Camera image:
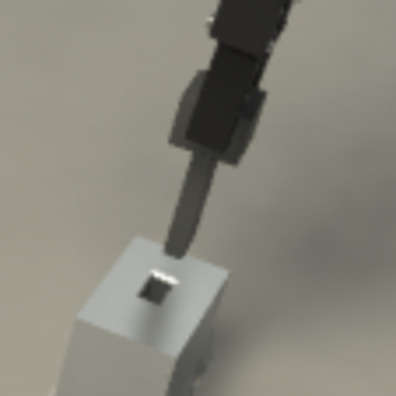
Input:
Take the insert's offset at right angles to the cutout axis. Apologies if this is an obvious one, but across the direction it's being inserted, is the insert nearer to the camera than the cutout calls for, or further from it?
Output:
further
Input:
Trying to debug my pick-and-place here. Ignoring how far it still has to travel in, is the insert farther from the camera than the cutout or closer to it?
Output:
Farther
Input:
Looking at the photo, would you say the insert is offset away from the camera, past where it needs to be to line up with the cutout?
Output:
Yes
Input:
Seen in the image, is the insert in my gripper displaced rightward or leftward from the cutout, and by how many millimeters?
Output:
Rightward, 2.8 mm
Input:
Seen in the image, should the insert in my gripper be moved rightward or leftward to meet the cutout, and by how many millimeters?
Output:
Leftward, 2.8 mm
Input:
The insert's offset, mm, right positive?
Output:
2.8 mm
